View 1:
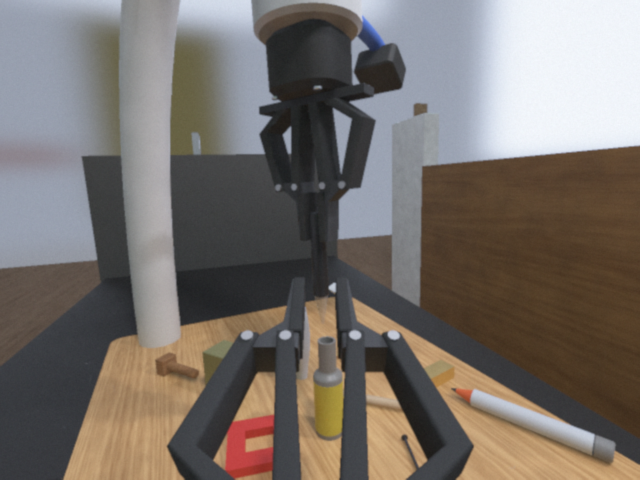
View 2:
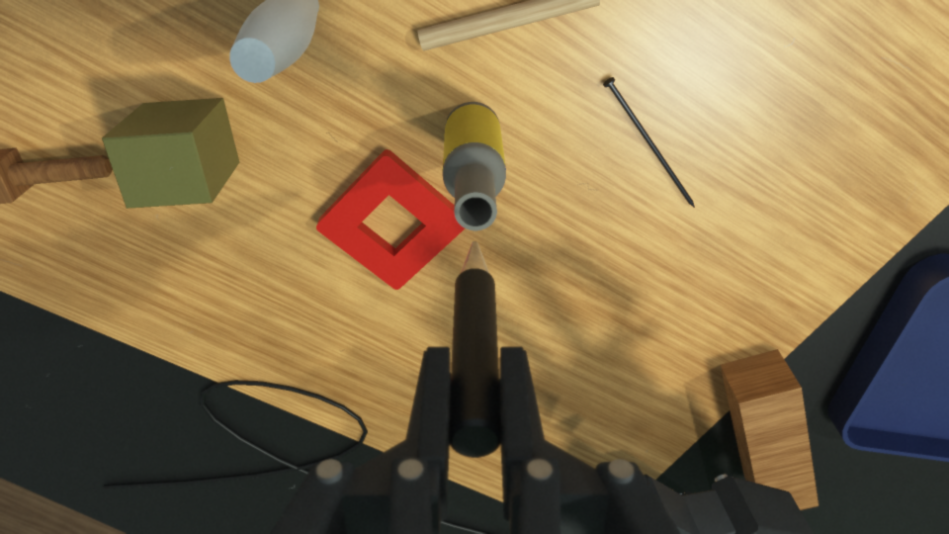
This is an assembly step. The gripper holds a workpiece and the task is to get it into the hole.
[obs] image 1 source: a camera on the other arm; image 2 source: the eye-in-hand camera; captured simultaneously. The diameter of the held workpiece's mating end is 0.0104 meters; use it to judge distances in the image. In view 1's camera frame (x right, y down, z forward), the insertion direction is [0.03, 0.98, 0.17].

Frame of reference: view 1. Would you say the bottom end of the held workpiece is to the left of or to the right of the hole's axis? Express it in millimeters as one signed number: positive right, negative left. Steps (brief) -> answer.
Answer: Tip at (322, 323), hole at (326, 340)
Gap along the axis ≈ 15.2 mm
Pushed straight in, it lands at (323, 342)
Its miss has a component of 3.1 px left
Scale that way ≈ 1.28 px/mm
Offset = 3.1 / 1.28 = 2.4 mm
Answer: -2.4
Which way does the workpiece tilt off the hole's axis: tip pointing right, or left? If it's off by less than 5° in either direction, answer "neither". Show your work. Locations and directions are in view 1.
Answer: Tip at (322, 323)
50 mm back along its center line: (319, 260)
If it were straight, that would be at (320, 260)
The difference has a component of 1.3 px left
At about 1.35 px/mm, that's 1.3 / 1.35 = 1.0 mm
Its rear end leans asin(1.0 / 50) = 1° that way, so its tip points right
Answer: neither
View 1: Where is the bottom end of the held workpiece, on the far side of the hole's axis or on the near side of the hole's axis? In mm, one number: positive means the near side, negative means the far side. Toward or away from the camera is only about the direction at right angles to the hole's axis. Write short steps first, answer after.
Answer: View 1: tip at (322, 323), hole at (326, 340)
View 2: tip at (474, 244), hole at (475, 211)
Let g be the gap along the axis, d the offset away from view 1's camera, and s the offset to the right in view 1
s ≈ -2.4 mm
In view 1 it looks 12.4 mm out along the axis: 0.9 g + 0.45 d = 12.4
In view 2 it looks 10.2 mm out along the axis: 0.45 g - 0.76 d - 0.47 s = 10.2
Solving: g = 15.2 mm, d = -2.9 mm
Answer: +2.9
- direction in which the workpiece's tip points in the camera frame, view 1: [0.05, 0.98, 0.17]
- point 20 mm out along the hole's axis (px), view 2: (476, 241)
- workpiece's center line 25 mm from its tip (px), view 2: (474, 287)
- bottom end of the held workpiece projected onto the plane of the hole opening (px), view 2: (474, 221)
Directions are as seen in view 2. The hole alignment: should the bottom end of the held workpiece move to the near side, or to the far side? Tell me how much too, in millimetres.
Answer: near side, 3.7 mm
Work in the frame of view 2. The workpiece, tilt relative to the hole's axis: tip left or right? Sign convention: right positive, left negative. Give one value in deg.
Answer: +1
